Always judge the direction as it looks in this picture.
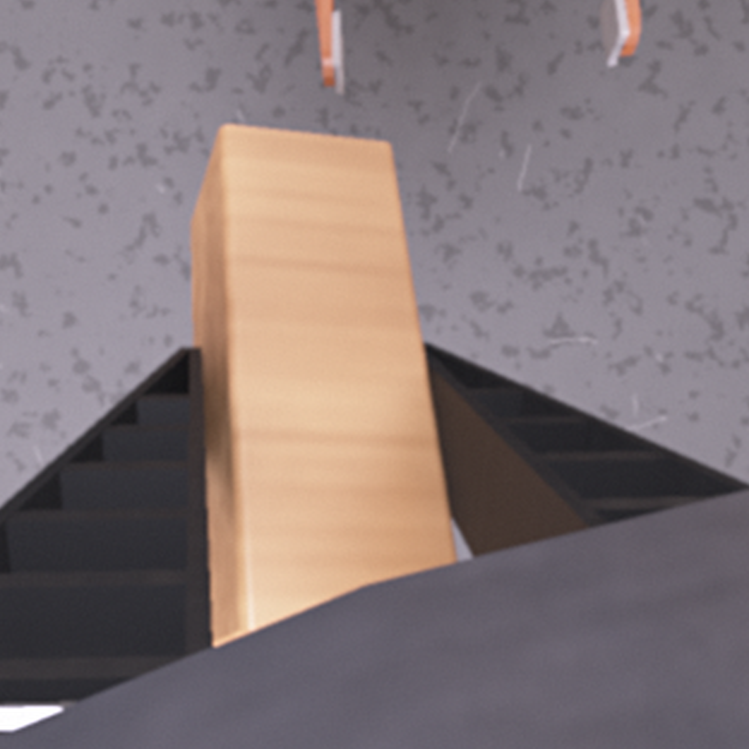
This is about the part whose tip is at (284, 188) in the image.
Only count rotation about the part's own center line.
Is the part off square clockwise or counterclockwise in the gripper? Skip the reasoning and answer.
clockwise
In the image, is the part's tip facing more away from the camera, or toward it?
away
